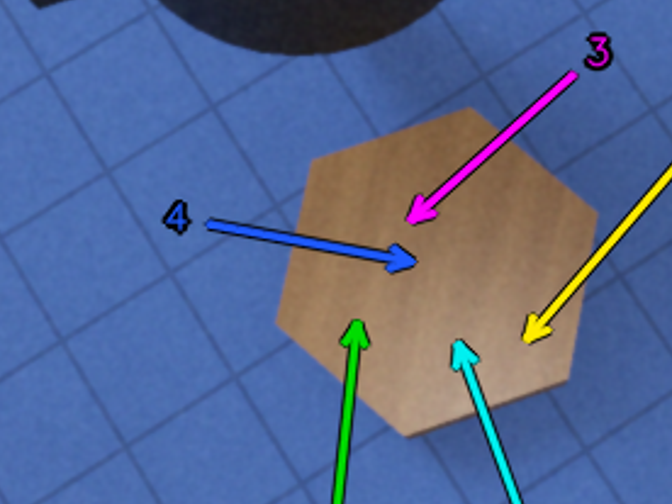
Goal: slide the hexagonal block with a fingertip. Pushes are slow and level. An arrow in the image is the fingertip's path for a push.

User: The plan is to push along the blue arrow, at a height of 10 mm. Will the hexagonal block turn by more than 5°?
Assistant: No.
